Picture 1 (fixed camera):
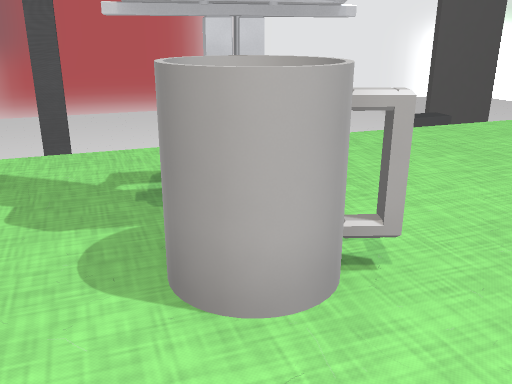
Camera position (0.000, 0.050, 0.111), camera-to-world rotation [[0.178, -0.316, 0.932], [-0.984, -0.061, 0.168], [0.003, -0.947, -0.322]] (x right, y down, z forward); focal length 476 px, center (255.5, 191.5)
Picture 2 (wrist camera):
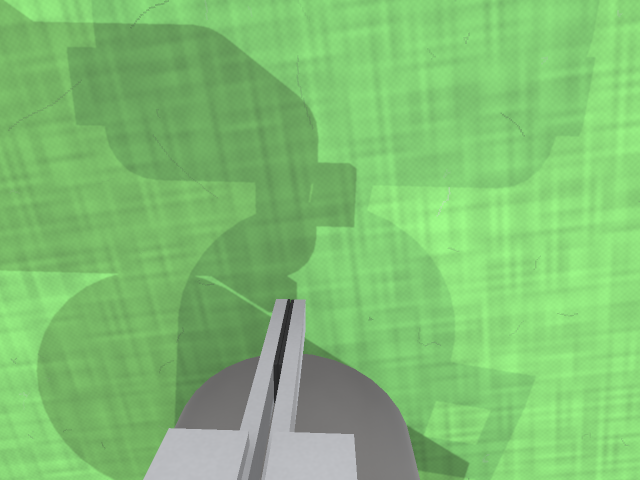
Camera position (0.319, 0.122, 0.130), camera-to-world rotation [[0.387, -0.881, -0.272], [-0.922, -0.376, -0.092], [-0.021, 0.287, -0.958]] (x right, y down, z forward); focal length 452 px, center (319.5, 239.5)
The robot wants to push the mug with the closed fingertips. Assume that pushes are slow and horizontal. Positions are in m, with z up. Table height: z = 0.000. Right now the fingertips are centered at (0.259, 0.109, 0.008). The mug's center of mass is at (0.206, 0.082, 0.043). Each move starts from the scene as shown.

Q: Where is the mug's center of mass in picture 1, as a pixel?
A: (267, 187)

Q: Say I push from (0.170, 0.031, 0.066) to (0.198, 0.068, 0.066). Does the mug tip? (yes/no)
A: no

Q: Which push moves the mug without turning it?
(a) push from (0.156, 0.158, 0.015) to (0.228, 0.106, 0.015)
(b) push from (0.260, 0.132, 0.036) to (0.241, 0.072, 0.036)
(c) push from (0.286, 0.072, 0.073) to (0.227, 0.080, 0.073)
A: (c)

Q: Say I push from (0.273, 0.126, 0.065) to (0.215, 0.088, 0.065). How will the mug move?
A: It slides along with almost no turn.
